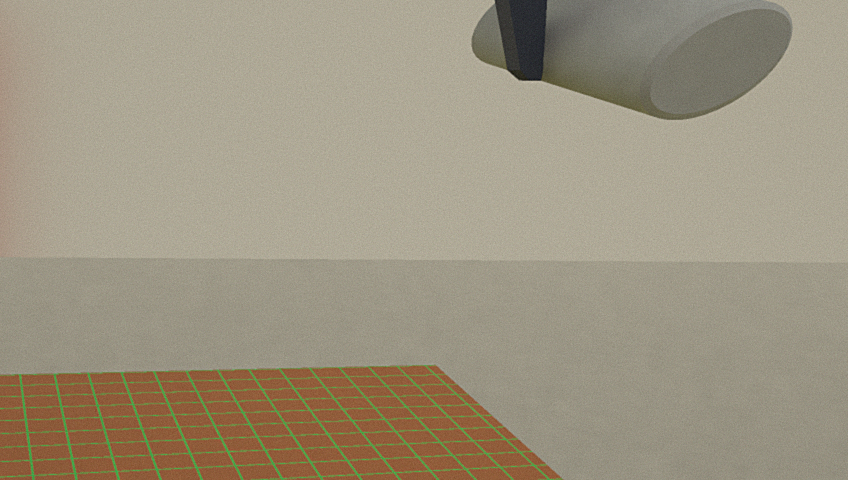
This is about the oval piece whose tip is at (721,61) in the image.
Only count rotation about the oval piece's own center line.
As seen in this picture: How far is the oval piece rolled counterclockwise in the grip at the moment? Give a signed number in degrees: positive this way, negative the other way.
30
